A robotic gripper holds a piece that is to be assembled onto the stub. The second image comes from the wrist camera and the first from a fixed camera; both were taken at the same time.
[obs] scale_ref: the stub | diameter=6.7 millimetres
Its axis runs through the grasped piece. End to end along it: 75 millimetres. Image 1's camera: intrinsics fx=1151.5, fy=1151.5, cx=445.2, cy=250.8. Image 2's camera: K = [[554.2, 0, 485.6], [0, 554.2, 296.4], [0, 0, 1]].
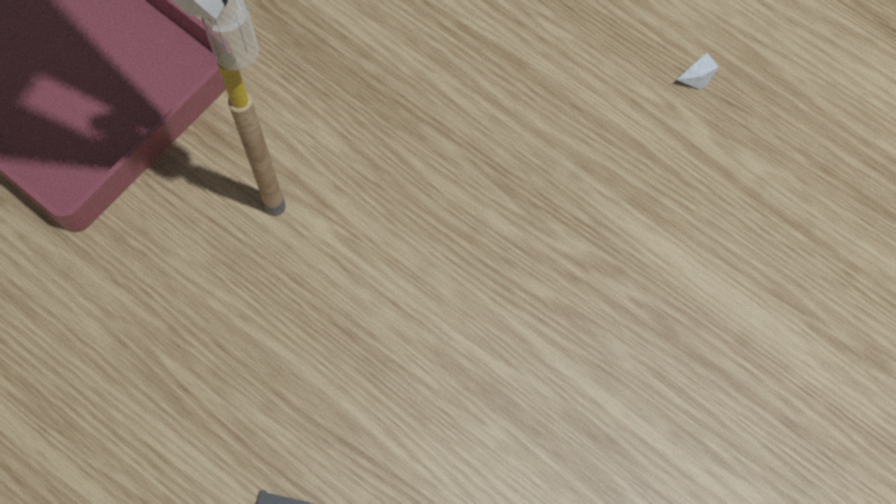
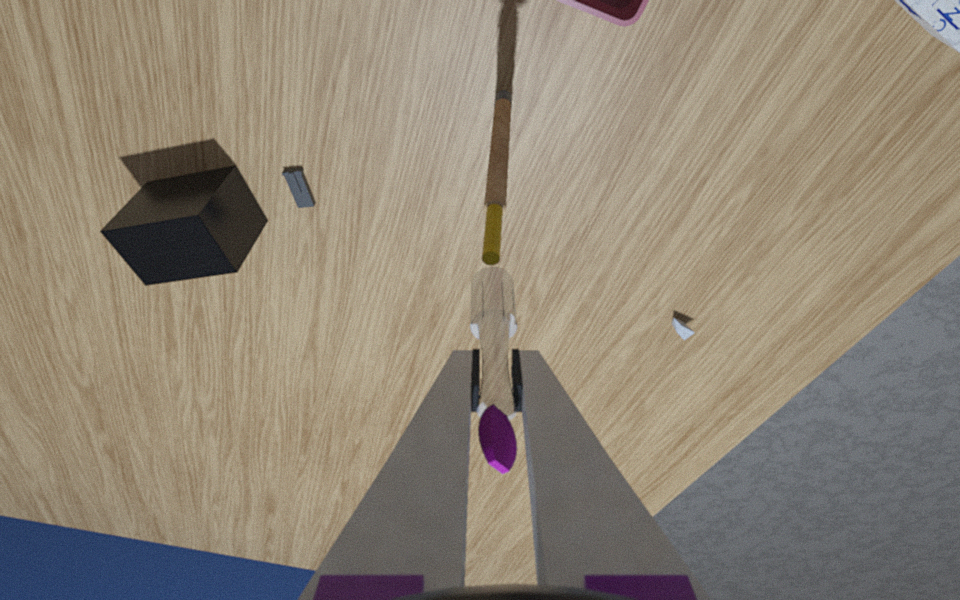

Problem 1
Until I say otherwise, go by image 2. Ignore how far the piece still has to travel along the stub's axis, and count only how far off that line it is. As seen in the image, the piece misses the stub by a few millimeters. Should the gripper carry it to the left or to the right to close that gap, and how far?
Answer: To the left, 1 mm

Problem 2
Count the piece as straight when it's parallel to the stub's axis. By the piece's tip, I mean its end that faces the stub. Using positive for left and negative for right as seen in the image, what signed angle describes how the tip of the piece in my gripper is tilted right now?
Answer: 4°

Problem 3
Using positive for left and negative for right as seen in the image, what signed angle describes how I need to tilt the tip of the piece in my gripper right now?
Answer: -4°

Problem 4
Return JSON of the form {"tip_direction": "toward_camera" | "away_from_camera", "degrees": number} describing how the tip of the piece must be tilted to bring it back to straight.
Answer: {"tip_direction": "toward_camera", "degrees": 3}

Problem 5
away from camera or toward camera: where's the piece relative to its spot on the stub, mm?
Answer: away from camera, 5 mm

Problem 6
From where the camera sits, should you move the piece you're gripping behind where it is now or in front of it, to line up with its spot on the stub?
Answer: In front
